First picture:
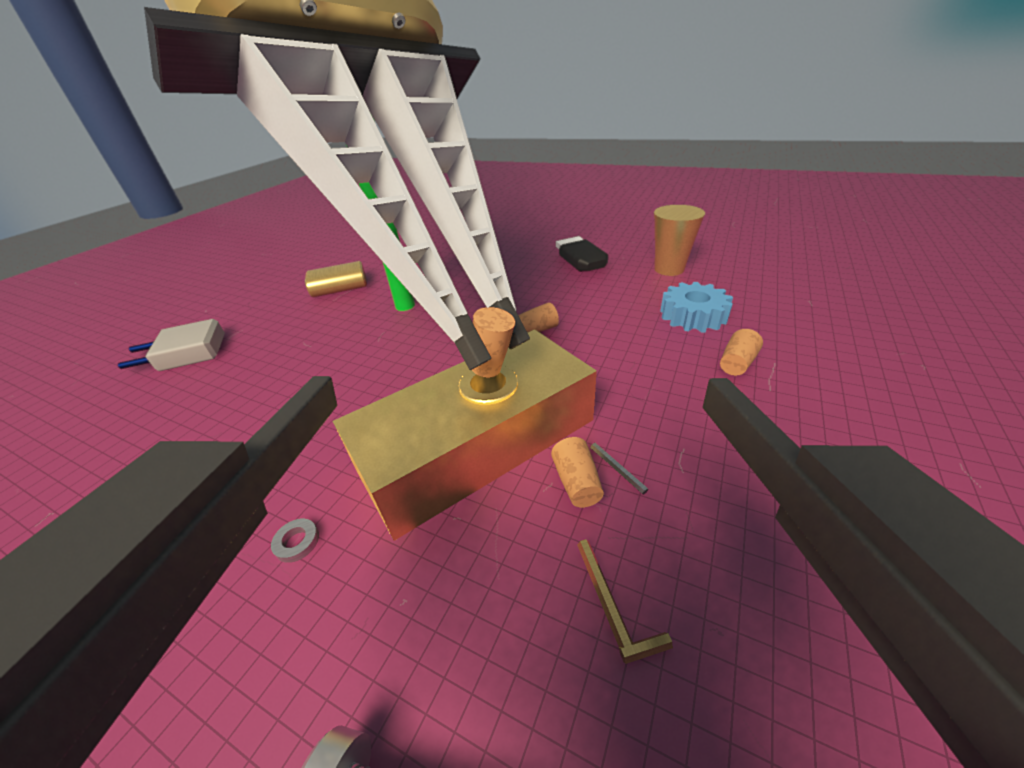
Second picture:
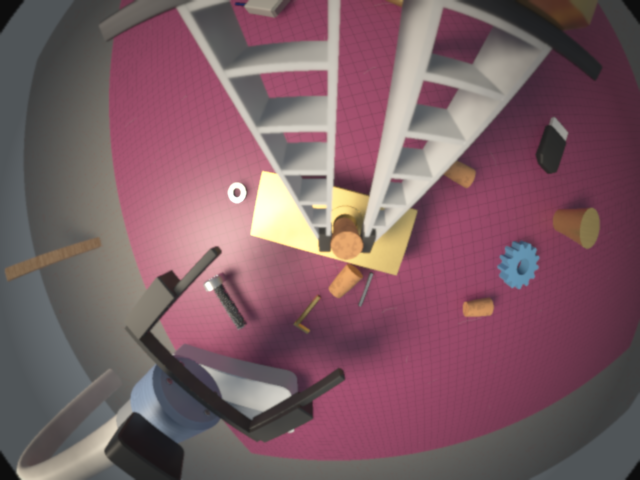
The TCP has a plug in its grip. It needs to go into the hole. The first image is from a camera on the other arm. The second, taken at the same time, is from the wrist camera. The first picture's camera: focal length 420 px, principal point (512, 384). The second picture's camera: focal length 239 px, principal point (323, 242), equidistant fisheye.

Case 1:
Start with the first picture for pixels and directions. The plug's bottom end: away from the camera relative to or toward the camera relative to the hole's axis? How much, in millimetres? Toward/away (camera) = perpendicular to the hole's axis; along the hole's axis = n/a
0 mm
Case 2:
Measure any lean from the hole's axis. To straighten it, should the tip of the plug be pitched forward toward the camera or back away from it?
The tip should be pitched forward toward the camera.
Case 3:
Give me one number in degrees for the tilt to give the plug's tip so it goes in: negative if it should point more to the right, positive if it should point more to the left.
-14°
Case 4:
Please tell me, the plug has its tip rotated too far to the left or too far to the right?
Too far to the left.
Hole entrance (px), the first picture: (488, 381)
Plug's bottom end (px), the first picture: (485, 367)
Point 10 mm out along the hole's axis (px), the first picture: (485, 362)
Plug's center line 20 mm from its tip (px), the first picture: (492, 328)
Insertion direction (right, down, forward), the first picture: [0.07, 0.77, 0.64]
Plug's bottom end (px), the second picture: (344, 227)
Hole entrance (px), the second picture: (345, 226)
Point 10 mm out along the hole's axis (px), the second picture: (343, 228)
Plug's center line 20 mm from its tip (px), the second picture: (346, 242)
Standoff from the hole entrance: 8 mm
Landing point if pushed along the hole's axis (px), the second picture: (345, 225)
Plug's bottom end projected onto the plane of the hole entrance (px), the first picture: (487, 381)
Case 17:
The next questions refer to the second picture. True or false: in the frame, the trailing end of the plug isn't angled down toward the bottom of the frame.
False
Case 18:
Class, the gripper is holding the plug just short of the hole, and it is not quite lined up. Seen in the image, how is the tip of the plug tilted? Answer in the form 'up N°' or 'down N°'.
up 13°
